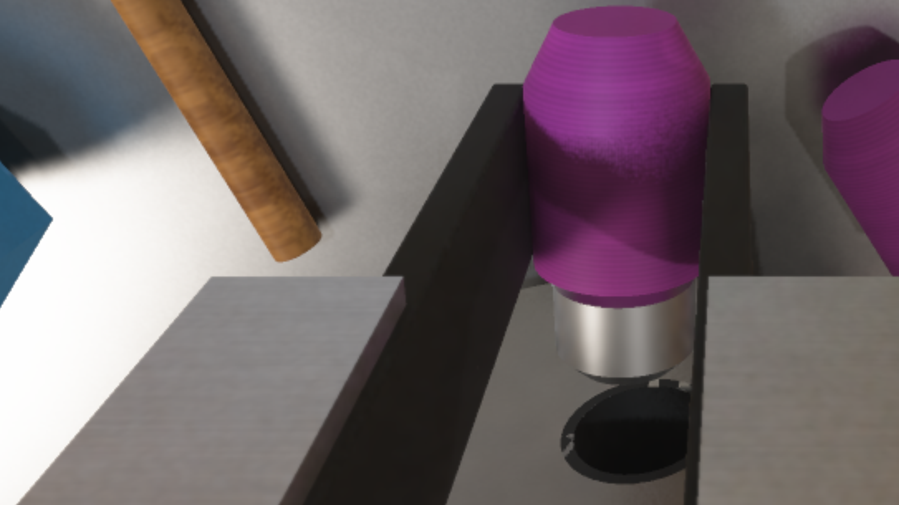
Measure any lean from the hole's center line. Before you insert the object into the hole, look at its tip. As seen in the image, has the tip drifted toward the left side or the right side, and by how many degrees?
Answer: The left side, 8 degrees
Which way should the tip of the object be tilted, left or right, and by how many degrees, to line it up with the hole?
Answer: Right, 8 degrees
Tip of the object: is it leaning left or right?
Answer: Left.
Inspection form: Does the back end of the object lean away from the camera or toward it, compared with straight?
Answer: The back end leans 5° away from the camera.
